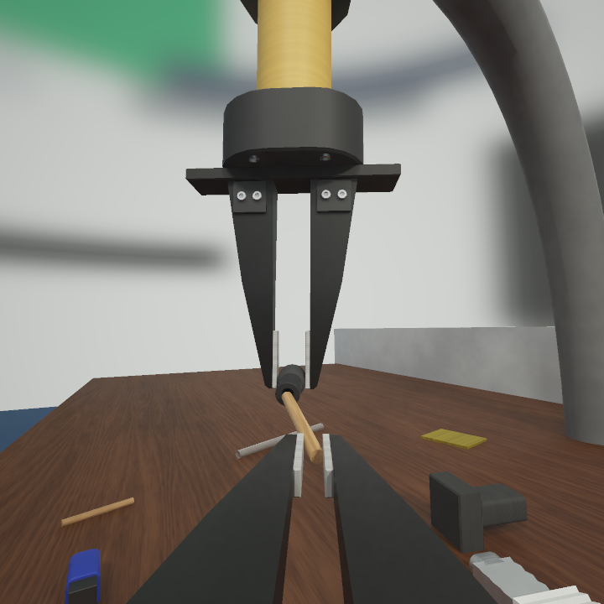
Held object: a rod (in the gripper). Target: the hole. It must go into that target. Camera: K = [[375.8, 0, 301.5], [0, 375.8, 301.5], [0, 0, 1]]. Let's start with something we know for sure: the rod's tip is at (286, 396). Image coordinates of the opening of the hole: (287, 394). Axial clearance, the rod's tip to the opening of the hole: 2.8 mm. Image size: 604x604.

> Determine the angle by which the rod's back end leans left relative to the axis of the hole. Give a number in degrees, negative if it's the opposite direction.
-17
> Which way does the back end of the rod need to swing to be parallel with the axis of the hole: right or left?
left
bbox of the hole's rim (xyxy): [281, 389, 293, 400]
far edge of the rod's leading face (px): (285, 401)
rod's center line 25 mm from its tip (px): (299, 421)
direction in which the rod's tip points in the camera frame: [-0.23, -0.14, 0.96]
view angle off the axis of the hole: 21 degrees
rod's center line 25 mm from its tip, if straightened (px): (280, 420)
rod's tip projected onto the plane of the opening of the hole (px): (287, 394)
